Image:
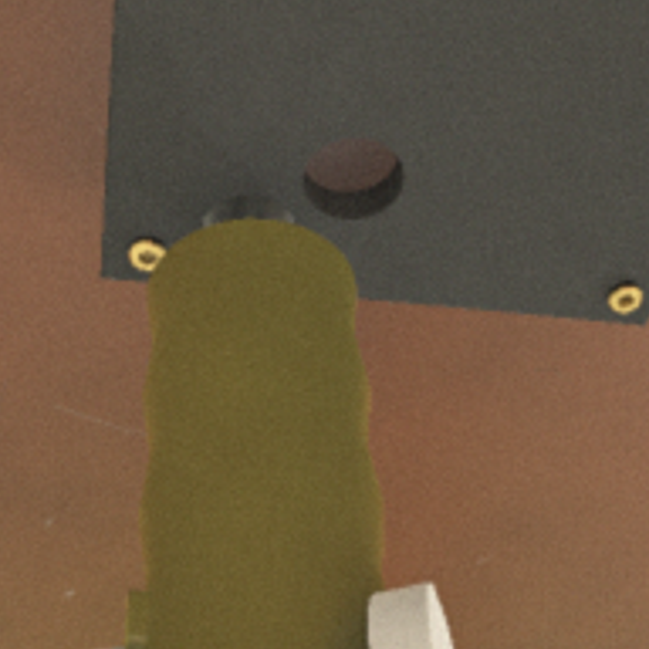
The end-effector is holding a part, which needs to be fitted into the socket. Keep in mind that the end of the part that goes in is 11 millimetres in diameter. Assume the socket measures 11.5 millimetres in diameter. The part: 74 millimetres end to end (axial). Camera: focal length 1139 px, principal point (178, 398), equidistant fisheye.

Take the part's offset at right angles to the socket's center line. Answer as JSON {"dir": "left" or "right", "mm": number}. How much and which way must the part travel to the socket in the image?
{"dir": "right", "mm": 12.3}
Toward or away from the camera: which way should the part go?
Toward the camera
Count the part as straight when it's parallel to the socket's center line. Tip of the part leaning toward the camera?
Yes
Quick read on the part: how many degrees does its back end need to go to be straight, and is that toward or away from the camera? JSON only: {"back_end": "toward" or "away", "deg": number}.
{"back_end": "toward", "deg": 2}
